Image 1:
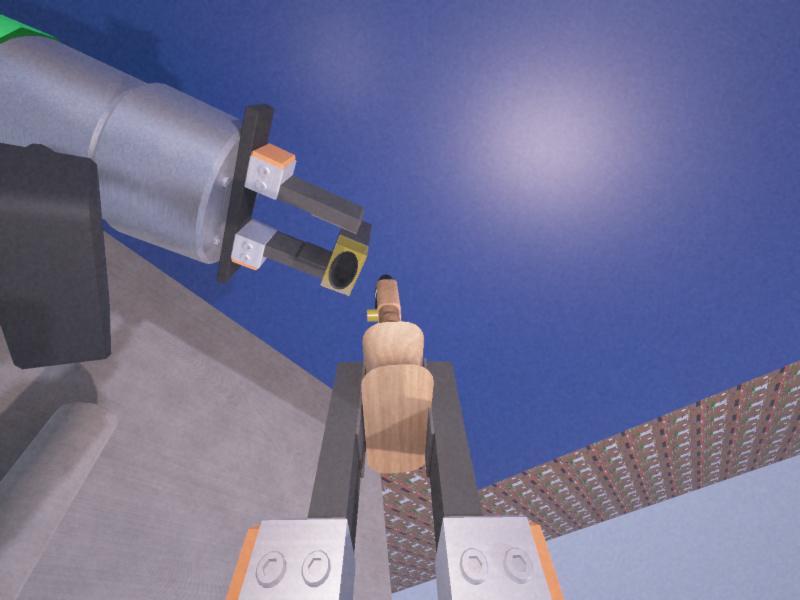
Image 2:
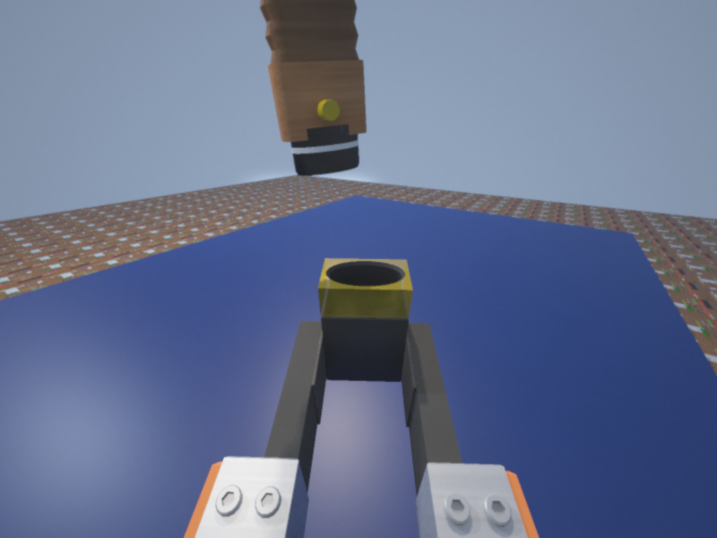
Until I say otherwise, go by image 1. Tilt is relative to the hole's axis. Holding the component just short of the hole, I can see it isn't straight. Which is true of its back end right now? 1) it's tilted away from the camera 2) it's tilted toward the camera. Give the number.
2
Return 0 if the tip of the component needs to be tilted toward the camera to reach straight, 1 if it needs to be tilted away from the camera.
0
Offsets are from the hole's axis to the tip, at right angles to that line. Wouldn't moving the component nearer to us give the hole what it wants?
No
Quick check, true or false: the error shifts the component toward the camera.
True
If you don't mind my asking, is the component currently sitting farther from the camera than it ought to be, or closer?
closer
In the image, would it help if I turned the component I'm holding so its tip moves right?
Yes
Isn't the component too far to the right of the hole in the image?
Yes
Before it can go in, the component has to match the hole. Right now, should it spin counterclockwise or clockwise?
clockwise
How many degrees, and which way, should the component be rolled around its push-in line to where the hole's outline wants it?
24° clockwise.
